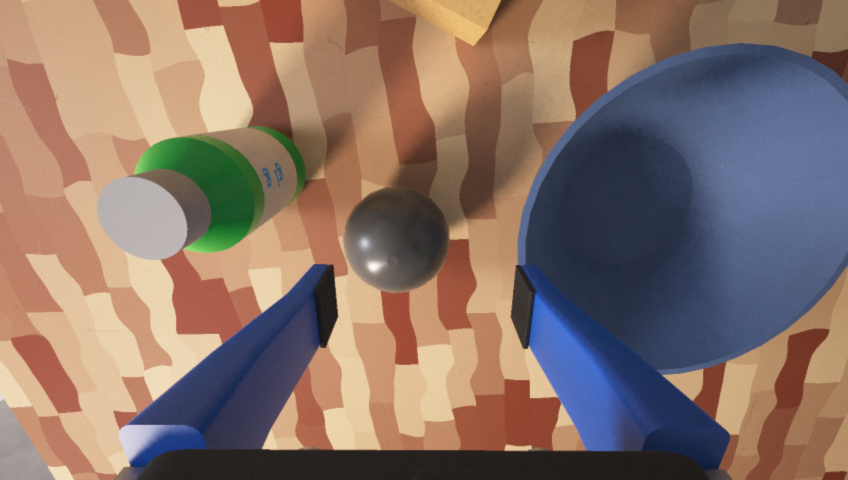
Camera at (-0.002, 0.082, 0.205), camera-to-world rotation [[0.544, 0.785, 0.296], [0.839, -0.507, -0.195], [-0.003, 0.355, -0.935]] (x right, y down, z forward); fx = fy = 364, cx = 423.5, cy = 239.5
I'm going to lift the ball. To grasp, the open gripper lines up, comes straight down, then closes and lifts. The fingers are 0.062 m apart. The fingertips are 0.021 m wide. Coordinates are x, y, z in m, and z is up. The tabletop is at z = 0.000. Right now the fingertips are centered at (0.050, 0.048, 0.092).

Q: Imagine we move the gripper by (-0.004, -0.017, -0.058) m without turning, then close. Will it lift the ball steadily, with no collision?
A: Yes
